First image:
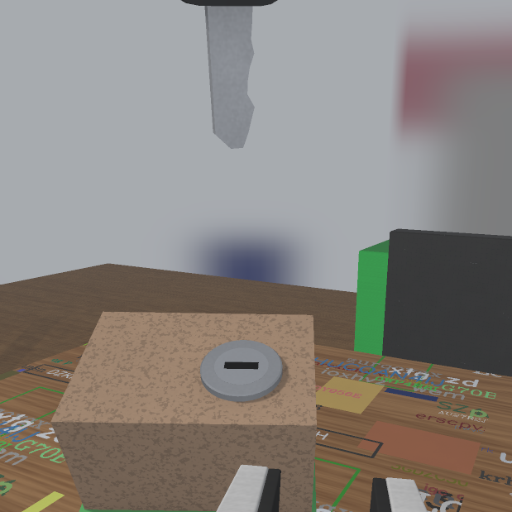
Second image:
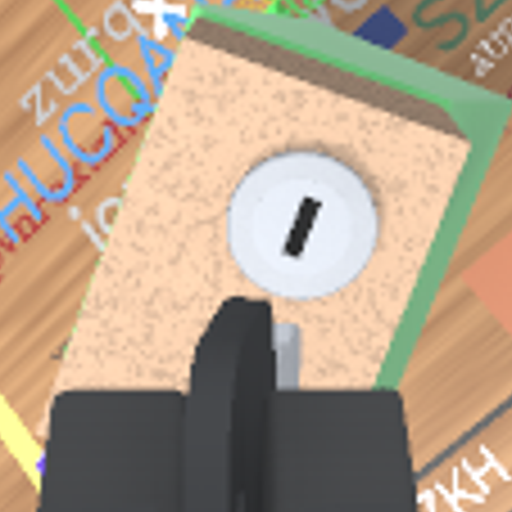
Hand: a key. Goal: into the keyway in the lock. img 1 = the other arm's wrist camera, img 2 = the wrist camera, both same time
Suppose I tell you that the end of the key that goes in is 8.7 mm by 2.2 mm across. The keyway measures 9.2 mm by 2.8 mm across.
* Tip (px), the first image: (235, 147)
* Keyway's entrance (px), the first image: (241, 365)
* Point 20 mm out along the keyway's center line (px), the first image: (237, 306)
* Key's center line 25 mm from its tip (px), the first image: (229, 8)
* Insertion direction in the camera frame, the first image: [-0.02, 0.79, 0.61]
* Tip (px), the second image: (291, 340)
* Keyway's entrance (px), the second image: (301, 227)
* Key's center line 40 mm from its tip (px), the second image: (230, 485)
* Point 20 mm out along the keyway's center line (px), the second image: (303, 262)
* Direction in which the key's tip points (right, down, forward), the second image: [0.17, -0.10, 0.98]
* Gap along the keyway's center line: 59 mm
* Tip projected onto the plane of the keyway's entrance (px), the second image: (288, 213)
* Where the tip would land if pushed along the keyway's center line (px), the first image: (246, 359)
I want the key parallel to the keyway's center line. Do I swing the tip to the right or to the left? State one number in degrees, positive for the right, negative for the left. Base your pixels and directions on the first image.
0
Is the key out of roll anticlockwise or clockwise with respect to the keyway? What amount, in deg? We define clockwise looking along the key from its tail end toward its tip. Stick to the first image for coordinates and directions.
Anticlockwise, 21°
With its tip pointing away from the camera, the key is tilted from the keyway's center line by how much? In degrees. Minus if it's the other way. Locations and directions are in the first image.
-7
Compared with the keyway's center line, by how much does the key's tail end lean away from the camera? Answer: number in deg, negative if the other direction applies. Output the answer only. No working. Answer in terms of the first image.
7
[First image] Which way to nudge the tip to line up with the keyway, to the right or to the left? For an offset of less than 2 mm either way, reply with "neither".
neither
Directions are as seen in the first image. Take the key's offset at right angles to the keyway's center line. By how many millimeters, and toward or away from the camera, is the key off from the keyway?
2 mm away from the camera.
